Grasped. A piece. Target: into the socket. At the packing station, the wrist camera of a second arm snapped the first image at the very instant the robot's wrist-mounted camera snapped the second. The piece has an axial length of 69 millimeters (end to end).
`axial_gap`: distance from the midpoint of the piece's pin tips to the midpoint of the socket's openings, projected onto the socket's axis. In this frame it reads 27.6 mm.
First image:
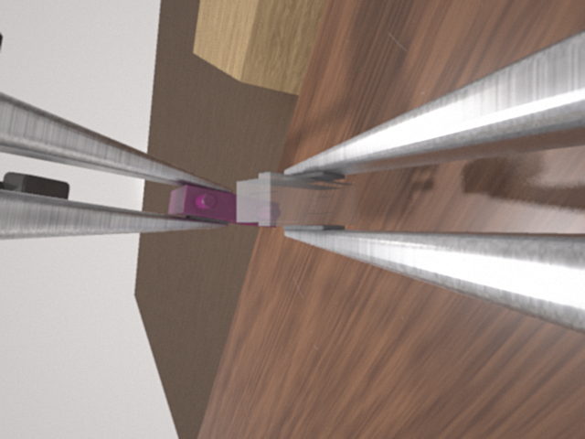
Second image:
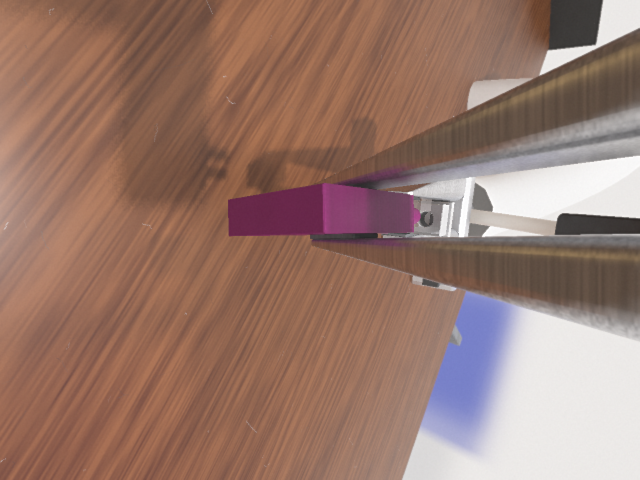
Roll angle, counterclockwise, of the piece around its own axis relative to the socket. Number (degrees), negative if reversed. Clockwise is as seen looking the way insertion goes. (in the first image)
8

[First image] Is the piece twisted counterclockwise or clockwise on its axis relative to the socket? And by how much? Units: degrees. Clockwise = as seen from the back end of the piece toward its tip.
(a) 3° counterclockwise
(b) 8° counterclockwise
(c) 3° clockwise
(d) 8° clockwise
b

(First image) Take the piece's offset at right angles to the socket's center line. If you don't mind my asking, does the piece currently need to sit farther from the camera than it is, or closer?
farther

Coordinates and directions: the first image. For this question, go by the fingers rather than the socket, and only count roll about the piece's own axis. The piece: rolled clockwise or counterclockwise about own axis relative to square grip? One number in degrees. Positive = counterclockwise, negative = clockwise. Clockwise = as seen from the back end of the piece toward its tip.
0

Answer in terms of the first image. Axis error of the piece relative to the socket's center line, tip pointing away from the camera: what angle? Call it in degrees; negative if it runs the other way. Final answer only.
-16

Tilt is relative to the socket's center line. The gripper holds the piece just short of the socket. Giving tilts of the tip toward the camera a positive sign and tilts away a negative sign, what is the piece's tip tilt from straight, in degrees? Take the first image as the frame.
+16°
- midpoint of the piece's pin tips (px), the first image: [244, 206]
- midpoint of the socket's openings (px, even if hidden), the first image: [282, 204]
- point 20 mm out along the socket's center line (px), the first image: [257, 205]
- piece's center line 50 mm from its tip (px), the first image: [218, 208]
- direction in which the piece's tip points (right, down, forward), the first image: [0.47, 0.03, -0.88]
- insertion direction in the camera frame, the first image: [0.70, 0.01, -0.72]
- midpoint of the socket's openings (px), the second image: [391, 216]
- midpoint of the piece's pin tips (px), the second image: [380, 218]
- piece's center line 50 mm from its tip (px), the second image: [306, 215]
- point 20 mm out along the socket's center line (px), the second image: [379, 216]
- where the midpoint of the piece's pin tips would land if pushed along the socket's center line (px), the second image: [396, 217]
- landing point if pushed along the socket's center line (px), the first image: [278, 204]
